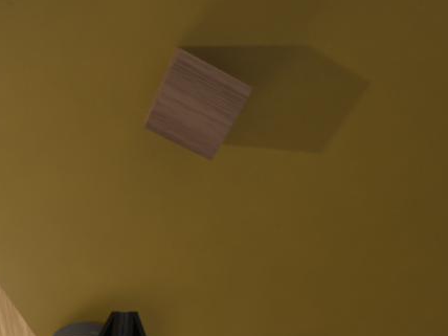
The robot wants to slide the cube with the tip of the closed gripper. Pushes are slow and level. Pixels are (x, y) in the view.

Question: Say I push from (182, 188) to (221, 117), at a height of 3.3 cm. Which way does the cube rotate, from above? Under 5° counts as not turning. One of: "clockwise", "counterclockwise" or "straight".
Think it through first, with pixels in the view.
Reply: In the view, it goes mostly up.
The center of mass is at (193, 102).
The push's line passes right of the center of mass.
Pushing up, right of the center of mass, turns it counterclockwise.
Answer: counterclockwise
